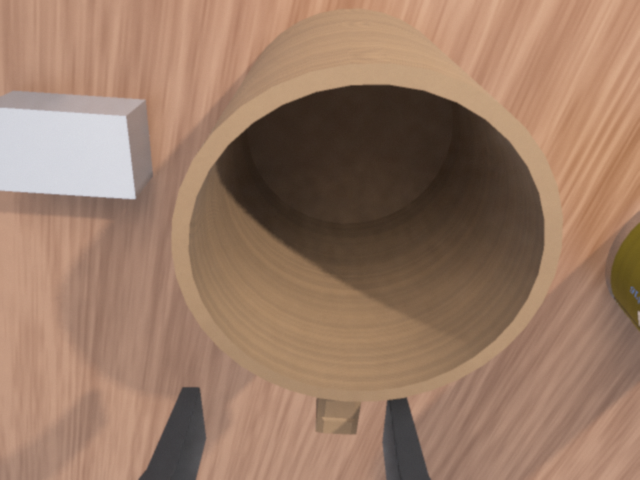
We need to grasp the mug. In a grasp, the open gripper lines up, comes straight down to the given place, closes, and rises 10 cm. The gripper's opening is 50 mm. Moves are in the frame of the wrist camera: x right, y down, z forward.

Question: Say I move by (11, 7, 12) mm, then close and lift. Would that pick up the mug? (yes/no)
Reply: yes

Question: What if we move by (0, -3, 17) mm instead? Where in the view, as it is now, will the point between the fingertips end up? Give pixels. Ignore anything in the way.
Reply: (296, 389)

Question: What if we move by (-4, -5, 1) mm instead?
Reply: (279, 396)

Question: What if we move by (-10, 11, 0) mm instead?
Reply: (258, 455)

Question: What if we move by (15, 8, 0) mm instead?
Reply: (349, 443)
